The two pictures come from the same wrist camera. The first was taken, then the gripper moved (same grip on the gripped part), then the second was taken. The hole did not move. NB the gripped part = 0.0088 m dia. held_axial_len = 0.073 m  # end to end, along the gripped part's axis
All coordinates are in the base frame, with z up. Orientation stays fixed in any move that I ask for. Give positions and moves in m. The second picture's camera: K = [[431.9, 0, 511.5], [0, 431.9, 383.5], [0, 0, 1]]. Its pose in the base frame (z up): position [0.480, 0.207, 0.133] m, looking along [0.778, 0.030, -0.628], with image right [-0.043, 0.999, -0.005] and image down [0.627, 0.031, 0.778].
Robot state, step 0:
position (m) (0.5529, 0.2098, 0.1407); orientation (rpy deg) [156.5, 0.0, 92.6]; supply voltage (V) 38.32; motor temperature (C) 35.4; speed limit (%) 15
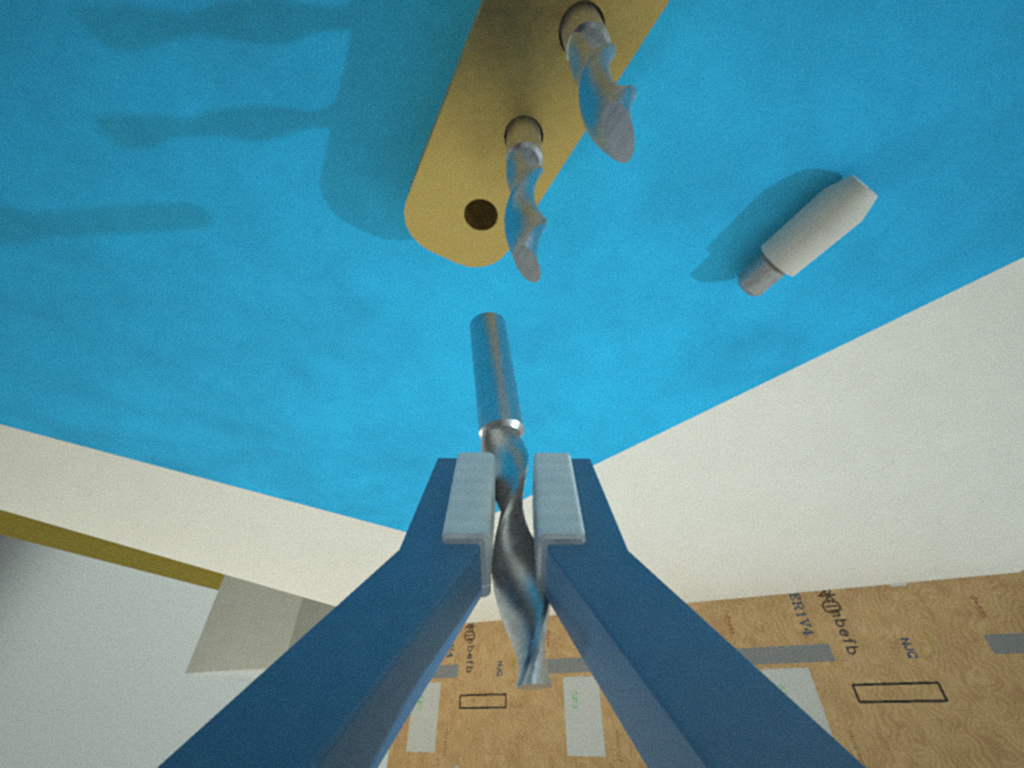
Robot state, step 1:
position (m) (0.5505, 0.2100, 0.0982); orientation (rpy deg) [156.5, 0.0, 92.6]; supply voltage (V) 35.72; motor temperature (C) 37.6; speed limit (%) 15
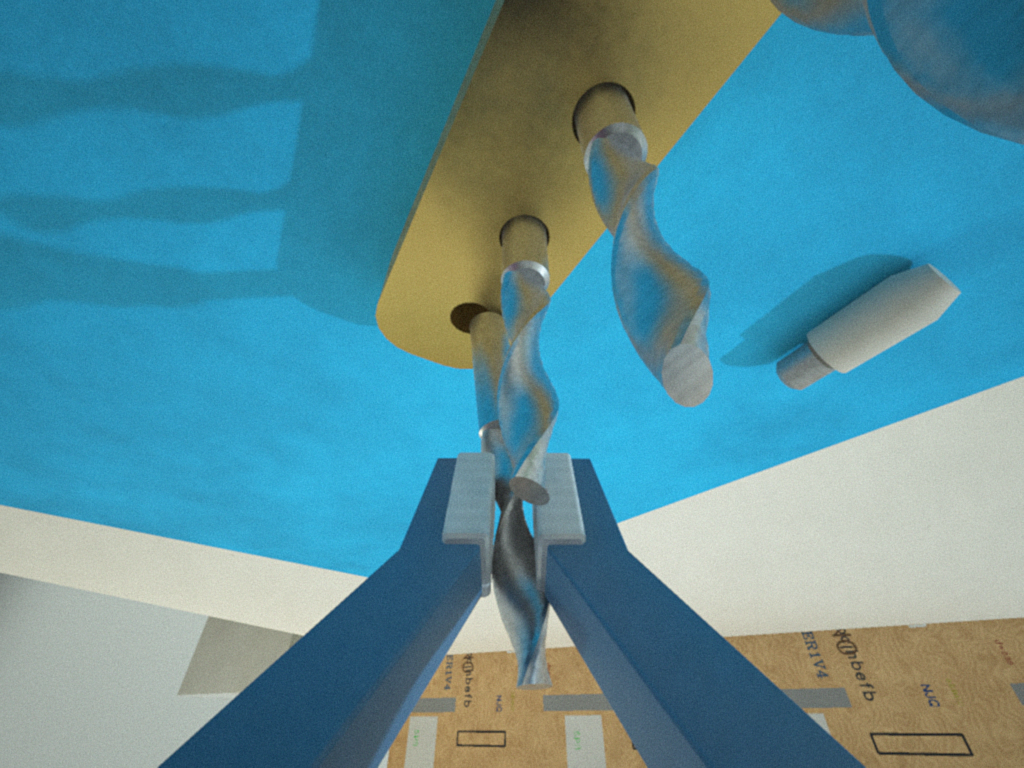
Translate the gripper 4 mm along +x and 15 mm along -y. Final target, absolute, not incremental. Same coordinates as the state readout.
(0.5545, 0.1950, 0.0982)

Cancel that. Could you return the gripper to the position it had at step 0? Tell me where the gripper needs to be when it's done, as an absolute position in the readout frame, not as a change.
(0.5529, 0.2098, 0.1407)
